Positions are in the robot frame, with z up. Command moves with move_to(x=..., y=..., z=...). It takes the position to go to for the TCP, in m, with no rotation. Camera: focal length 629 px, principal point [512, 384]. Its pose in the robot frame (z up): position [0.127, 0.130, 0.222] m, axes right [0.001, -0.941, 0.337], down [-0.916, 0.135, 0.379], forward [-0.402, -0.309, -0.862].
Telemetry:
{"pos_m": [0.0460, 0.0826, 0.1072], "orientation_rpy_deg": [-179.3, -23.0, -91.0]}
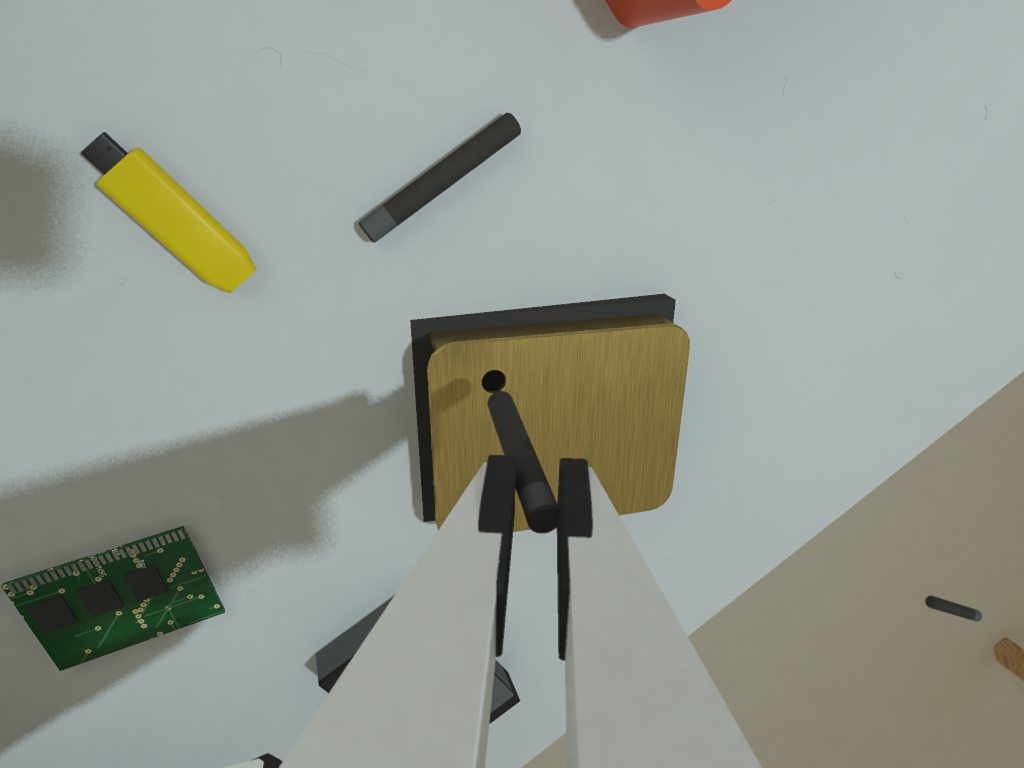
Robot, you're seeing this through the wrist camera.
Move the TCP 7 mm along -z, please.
move_to(x=0.0460, y=0.0826, z=0.1002)
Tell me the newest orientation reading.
[-179.3, -23.0, -91.0]
